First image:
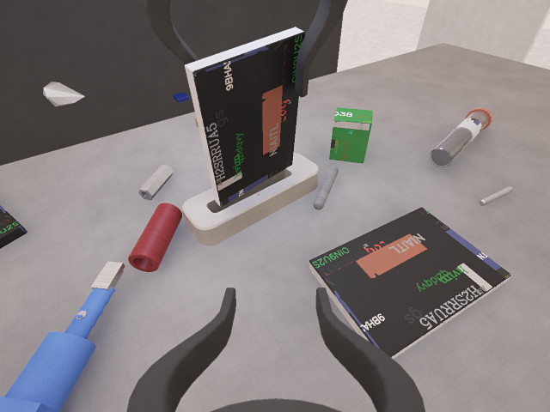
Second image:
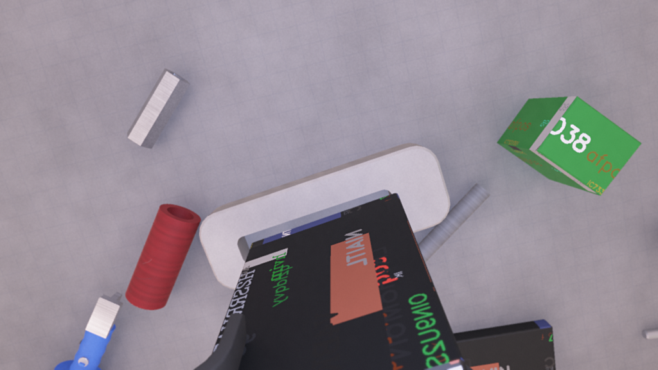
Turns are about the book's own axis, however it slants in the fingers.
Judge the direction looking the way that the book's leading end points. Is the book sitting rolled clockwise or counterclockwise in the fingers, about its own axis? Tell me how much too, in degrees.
21° counterclockwise
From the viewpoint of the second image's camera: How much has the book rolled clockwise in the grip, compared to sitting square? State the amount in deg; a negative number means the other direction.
-21
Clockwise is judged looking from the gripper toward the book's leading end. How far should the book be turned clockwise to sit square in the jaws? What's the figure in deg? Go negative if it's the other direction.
+21
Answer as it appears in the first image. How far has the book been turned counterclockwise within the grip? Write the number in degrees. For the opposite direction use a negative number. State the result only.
+21
